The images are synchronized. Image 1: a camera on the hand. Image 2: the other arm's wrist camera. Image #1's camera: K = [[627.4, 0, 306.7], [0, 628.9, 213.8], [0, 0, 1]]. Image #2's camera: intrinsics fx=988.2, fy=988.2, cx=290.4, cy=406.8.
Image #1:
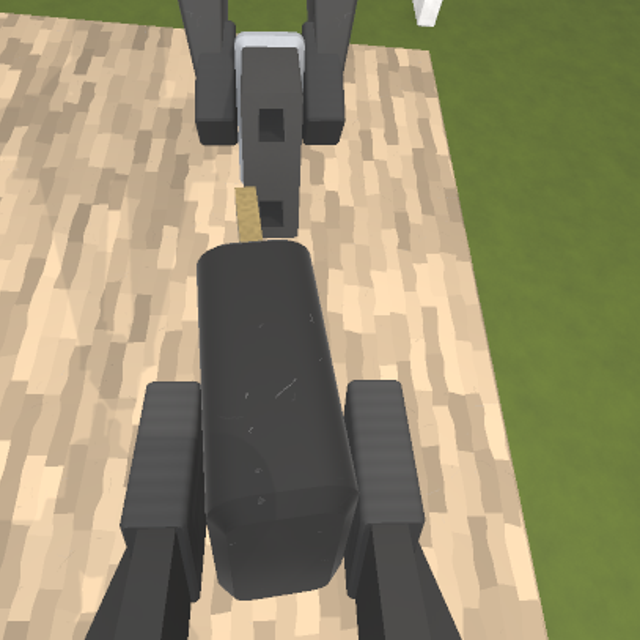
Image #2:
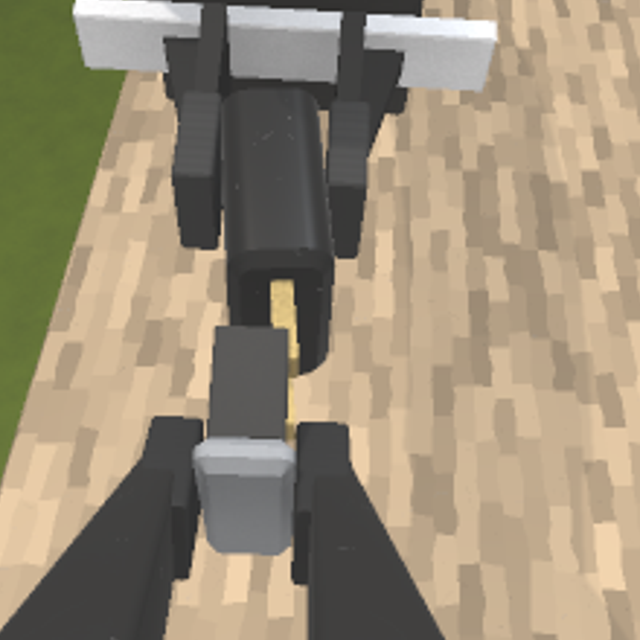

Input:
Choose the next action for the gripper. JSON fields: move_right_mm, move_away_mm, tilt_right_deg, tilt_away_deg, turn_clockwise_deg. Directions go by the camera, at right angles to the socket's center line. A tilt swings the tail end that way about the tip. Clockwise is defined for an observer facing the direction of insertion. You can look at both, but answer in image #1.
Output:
{"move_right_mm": 5.3, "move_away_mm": -13.9, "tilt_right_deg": -5, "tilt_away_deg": -5, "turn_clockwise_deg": 0}
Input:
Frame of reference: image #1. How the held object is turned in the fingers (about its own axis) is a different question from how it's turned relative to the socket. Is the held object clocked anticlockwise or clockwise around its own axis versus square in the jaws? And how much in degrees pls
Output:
0°
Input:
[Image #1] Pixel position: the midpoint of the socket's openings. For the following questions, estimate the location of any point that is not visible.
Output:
(271, 172)
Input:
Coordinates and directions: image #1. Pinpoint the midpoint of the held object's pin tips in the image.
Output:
(246, 235)
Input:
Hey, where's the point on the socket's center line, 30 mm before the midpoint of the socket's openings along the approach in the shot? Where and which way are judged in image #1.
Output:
(275, 283)
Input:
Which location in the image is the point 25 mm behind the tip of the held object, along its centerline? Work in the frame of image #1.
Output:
(258, 336)
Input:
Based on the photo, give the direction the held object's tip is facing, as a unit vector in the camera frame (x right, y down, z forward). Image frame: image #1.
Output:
[-0.15, -0.71, 0.69]
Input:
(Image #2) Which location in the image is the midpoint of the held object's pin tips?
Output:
(285, 403)
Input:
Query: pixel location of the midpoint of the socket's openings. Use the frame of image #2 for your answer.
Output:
(254, 382)
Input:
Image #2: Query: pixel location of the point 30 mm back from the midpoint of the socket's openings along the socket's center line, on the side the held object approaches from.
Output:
(262, 236)
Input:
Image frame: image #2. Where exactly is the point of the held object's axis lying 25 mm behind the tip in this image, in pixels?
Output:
(278, 294)
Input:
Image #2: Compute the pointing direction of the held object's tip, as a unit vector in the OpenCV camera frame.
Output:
[0.06, 0.85, -0.52]
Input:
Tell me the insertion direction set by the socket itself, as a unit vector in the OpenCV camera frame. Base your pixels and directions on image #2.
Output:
[-0.03, 0.89, -0.45]
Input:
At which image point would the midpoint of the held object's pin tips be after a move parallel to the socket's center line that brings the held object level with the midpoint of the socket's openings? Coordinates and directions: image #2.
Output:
(285, 420)
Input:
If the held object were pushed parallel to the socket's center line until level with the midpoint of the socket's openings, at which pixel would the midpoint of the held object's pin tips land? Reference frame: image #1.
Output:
(246, 224)
